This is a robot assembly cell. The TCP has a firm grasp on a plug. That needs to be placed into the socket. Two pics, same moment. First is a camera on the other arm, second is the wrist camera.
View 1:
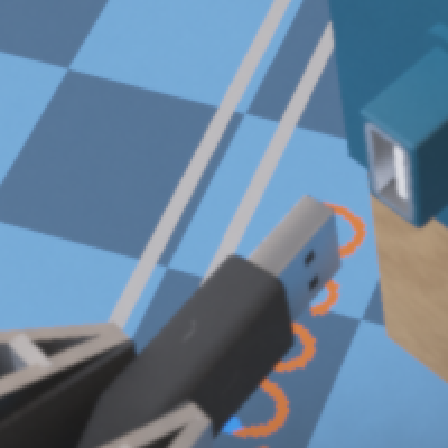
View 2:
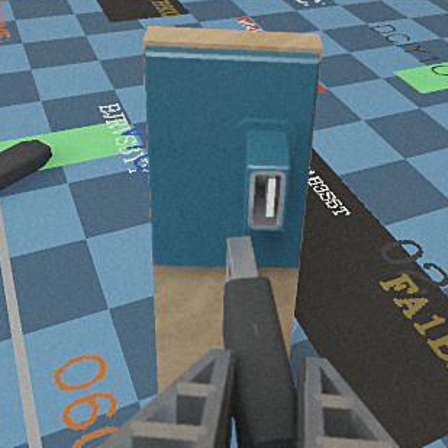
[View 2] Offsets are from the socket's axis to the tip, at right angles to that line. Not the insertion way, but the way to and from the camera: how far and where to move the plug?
9 mm closer to the camera
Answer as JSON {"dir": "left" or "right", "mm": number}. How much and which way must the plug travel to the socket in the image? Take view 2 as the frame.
{"dir": "right", "mm": 6}
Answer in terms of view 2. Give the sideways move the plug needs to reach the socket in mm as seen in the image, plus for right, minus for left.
+6 mm
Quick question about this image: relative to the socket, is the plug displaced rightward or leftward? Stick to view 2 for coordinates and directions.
It's displaced leftward.
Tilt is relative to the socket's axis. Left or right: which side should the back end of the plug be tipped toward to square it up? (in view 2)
Left
